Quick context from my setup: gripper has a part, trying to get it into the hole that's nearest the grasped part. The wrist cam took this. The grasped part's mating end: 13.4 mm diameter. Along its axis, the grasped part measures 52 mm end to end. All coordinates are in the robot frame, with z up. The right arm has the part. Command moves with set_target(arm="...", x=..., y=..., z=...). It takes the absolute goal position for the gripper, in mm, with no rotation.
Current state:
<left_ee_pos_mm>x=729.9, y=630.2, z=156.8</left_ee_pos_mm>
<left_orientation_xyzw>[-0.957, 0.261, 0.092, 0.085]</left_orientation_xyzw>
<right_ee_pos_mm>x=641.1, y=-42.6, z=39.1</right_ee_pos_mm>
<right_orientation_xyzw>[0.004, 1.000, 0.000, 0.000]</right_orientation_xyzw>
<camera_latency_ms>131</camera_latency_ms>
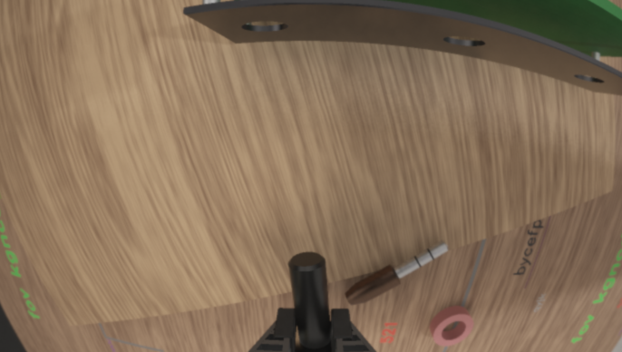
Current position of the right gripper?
x=641.1, y=-42.6, z=39.1
